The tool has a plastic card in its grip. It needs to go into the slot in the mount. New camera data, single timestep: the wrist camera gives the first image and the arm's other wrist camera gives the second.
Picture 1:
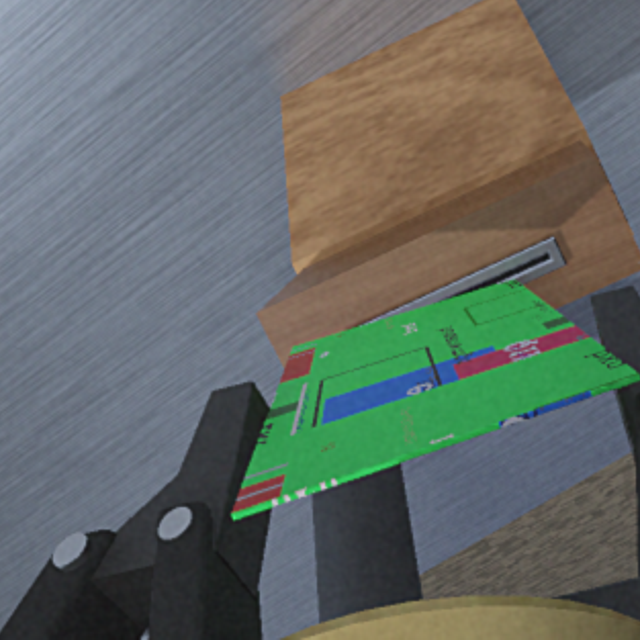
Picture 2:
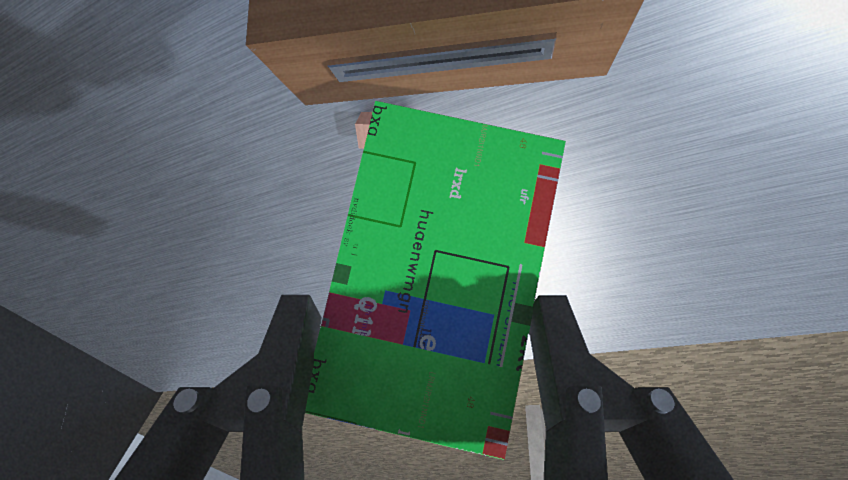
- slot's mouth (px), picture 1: [452, 300]
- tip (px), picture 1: [406, 313]
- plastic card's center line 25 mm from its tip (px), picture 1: [414, 337]
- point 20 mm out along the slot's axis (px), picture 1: [445, 326]
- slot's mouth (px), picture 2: [437, 63]
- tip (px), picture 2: [469, 120]
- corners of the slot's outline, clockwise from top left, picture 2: [344, 72], [539, 49], [538, 54], [346, 75]
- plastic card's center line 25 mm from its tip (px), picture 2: [451, 207]
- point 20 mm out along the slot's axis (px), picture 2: [438, 132]
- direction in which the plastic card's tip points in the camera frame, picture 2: [0.22, -0.97, 0.09]
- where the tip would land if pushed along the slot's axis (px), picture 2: [469, 71]
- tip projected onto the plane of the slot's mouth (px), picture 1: [414, 295]
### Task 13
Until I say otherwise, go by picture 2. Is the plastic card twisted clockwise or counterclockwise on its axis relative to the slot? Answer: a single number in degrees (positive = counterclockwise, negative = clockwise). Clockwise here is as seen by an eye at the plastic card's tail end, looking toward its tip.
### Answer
-11
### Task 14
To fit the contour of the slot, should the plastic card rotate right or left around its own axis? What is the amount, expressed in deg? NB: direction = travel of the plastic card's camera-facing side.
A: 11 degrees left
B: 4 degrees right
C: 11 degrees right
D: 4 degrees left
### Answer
A
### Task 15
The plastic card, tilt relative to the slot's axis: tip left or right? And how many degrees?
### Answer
13 degrees right
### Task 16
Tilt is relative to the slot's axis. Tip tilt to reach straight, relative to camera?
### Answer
2° away from the camera.
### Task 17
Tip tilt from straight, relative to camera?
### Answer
2° toward the camera.
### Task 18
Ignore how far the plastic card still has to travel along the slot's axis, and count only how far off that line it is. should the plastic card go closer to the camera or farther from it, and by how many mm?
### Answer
closer to the camera, 4 mm
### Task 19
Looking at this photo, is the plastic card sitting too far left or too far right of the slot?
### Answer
It's sitting too far right.
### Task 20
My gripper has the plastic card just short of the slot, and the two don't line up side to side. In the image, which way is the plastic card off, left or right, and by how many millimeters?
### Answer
Right, 9 mm
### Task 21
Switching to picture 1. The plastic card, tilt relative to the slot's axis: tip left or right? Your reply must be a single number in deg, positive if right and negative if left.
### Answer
-8
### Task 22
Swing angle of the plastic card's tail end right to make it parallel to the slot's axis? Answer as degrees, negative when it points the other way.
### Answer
-8
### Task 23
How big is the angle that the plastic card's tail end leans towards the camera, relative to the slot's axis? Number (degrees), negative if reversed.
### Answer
10
